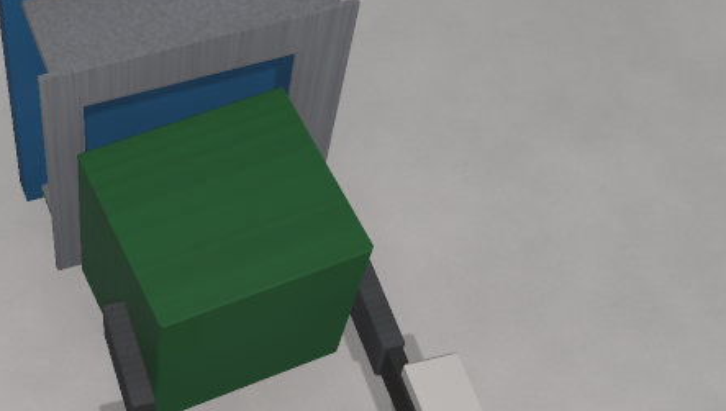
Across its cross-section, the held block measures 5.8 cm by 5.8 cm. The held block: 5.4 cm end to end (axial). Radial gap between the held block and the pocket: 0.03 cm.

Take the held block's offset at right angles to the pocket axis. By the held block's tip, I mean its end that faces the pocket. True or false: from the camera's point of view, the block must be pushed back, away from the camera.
False
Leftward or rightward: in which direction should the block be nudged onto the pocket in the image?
Rightward
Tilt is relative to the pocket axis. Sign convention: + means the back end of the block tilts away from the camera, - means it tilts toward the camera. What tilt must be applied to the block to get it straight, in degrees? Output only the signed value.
-4
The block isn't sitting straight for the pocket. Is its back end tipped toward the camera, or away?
Away
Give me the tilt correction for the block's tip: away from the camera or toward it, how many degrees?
Away from the camera, 4°
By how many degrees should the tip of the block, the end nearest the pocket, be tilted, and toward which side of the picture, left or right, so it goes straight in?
4° to the right
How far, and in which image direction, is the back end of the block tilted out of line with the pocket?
4° to the right
